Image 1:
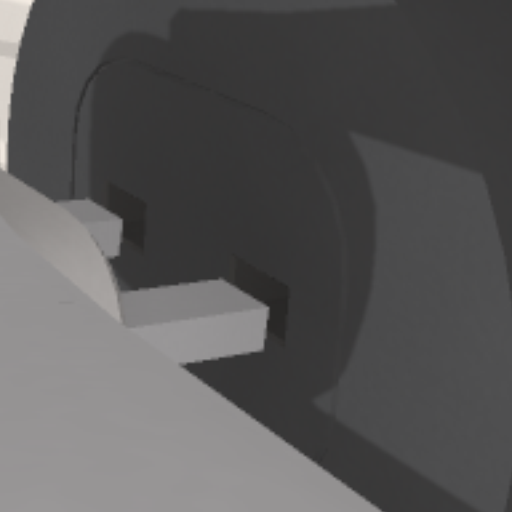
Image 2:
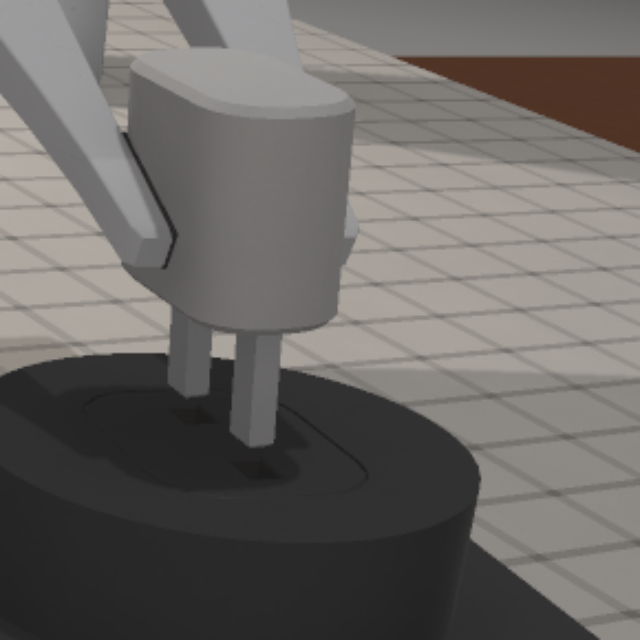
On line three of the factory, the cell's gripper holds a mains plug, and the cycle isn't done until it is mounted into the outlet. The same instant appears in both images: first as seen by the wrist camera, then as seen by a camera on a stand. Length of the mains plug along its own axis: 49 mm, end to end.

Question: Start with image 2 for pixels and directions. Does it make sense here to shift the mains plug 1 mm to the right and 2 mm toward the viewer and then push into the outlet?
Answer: Not yet. Tilt the mains plug's back end 4° to the right, pivoting on its tip. Then make that move, and slide it straight in.
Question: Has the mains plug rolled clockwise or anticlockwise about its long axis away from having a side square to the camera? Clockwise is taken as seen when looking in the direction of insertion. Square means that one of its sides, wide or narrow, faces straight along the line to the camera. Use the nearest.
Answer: Anticlockwise
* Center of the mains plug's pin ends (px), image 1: [170, 266]
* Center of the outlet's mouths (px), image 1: [184, 254]
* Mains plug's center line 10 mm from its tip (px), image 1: [82, 277]
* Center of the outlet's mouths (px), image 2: [223, 440]
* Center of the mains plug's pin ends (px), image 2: [218, 415]
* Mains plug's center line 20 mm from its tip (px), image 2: [227, 282]
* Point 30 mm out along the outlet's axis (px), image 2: [251, 240]
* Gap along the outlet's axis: 3 mm
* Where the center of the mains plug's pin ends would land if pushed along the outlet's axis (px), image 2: [215, 435]
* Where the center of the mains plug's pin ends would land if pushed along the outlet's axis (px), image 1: [197, 261]
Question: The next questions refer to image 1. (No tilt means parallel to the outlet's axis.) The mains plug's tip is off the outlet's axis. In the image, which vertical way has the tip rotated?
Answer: Down
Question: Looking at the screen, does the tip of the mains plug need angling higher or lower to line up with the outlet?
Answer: Higher
